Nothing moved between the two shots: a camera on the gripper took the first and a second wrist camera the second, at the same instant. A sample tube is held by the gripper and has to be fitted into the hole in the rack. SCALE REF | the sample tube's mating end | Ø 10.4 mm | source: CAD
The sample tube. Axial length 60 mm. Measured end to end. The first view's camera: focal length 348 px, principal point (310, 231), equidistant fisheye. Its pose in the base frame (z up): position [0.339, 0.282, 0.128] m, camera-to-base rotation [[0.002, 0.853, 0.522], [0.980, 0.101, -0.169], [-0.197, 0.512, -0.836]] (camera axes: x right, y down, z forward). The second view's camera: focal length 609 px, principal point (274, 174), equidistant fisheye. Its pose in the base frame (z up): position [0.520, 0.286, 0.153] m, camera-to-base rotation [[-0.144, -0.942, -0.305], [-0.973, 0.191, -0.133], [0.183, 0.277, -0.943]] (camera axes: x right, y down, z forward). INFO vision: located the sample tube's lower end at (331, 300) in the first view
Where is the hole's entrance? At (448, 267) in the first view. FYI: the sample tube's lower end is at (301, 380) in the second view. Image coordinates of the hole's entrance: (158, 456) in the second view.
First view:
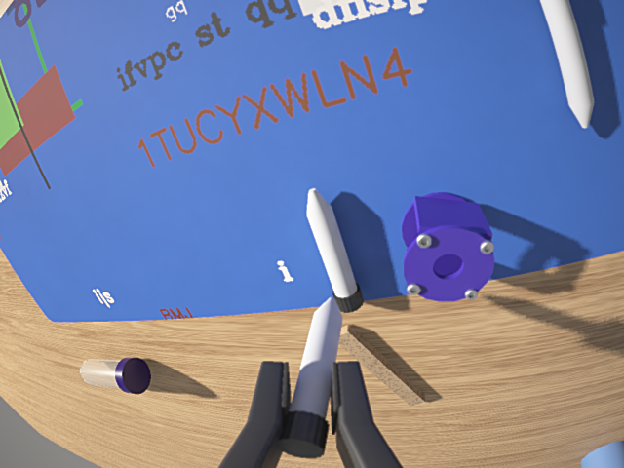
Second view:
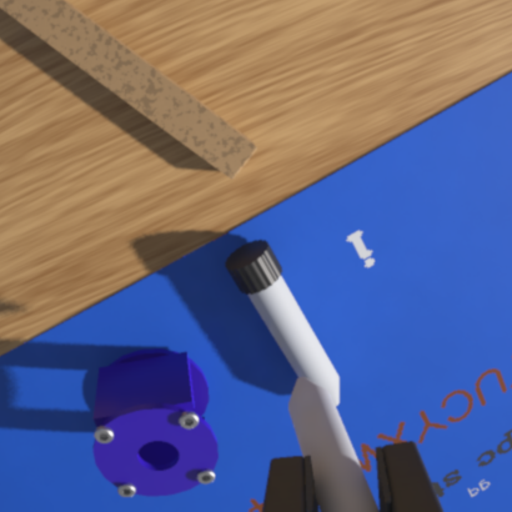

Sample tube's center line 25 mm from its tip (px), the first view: (321, 351)
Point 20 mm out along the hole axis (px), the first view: (455, 305)
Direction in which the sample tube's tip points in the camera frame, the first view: [0.18, -0.51, 0.84]
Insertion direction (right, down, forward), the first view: [0.20, -0.51, 0.84]
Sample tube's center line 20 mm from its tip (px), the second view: (320, 432)
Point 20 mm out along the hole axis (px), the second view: (161, 510)
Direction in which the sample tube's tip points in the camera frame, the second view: [-0.17, -0.28, 0.94]
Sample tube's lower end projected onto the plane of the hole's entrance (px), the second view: (298, 372)
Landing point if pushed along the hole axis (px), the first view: (333, 293)

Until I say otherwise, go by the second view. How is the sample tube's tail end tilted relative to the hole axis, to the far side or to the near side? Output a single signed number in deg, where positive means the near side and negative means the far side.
0

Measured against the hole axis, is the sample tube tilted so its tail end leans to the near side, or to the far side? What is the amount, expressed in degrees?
0 degrees

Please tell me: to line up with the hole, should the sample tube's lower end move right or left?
Left

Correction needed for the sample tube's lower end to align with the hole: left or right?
Left

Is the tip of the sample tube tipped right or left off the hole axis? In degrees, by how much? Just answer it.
Right, 1 degree

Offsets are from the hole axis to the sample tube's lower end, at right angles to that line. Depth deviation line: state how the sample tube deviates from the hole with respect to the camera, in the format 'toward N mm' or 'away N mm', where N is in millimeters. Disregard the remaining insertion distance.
toward 19.8 mm

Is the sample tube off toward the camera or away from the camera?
toward the camera
